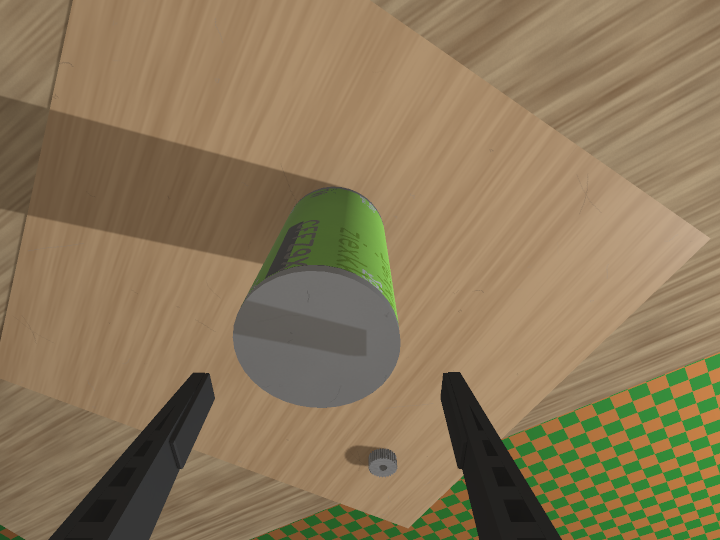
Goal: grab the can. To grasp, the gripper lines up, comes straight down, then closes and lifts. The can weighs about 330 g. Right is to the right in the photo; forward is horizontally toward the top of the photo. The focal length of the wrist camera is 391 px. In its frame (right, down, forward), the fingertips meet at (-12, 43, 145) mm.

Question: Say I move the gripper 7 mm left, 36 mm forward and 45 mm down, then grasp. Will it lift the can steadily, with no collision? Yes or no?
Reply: No
